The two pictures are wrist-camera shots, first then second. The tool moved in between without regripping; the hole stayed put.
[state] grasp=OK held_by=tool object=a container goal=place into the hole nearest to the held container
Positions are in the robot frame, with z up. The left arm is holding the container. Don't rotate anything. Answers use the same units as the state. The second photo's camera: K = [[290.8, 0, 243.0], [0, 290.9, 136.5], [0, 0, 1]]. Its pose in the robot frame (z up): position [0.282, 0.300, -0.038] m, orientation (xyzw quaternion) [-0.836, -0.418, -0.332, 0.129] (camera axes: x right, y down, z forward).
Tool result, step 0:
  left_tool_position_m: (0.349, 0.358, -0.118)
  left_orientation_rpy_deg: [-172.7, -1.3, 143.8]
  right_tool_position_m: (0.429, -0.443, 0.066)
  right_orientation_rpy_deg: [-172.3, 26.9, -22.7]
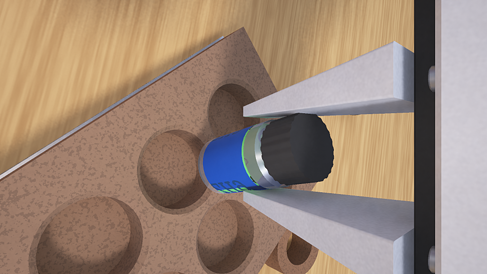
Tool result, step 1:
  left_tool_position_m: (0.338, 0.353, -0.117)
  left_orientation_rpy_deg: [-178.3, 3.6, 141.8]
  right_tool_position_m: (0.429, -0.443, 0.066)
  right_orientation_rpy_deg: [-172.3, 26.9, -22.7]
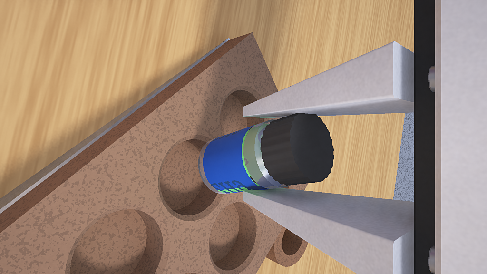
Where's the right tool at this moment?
(0.429, -0.443, 0.066)

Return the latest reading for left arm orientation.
[-178.3, 3.6, 141.8]
